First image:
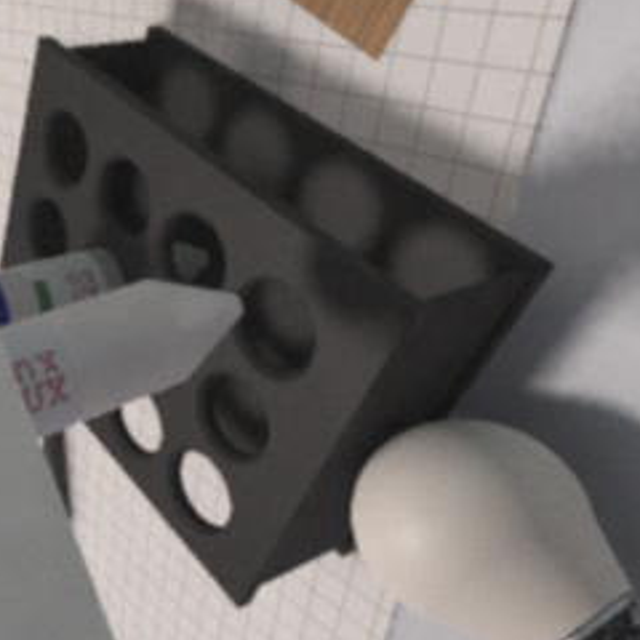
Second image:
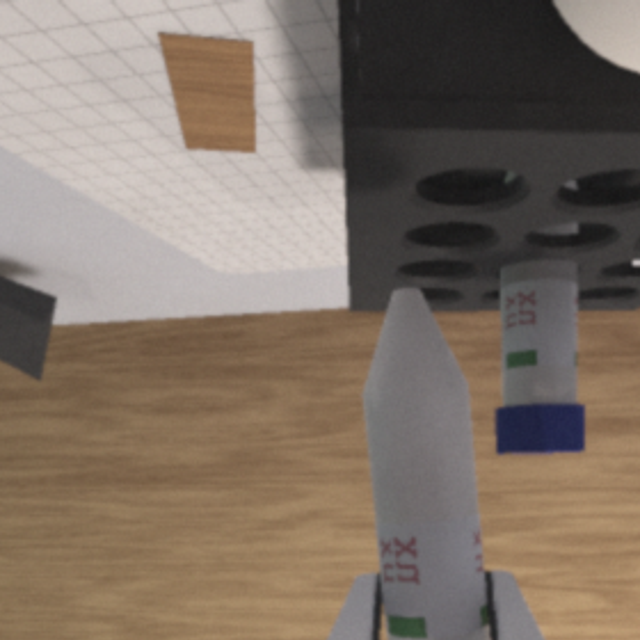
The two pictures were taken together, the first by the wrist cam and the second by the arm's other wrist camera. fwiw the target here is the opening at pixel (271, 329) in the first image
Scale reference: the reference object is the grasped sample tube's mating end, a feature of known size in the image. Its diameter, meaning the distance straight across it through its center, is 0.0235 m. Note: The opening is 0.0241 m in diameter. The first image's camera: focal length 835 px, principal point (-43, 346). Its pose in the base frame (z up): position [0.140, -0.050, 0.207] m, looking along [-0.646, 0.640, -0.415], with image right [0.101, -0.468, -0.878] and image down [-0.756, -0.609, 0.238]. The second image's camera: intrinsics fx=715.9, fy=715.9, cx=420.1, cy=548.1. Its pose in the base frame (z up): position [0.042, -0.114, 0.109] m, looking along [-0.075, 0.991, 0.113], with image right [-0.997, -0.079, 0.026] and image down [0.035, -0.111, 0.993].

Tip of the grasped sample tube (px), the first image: (232, 306)
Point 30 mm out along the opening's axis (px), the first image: (179, 358)
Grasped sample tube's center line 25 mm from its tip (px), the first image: (144, 337)
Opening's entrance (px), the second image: (469, 193)
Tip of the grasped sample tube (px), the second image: (406, 291)
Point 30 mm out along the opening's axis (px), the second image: (472, 333)
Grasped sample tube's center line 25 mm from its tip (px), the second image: (417, 407)
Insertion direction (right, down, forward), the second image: [-0.03, -0.99, -0.11]
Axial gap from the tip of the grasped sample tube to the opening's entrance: 0.0212 m
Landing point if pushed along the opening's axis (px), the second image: (403, 189)
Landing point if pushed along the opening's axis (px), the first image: (298, 286)
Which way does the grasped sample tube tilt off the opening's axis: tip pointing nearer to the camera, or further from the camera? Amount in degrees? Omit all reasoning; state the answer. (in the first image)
2.7° nearer
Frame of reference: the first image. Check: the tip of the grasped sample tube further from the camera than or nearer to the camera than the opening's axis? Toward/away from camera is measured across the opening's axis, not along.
Nearer
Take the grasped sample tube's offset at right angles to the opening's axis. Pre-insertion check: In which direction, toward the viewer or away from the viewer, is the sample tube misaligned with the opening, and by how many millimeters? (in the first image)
Toward the viewer, 12.4 mm
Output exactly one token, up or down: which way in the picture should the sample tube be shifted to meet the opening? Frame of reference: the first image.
down
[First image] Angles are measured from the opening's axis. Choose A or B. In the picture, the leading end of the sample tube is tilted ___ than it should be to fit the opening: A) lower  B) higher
B
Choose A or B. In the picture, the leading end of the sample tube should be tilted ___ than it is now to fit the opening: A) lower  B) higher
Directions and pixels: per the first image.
A
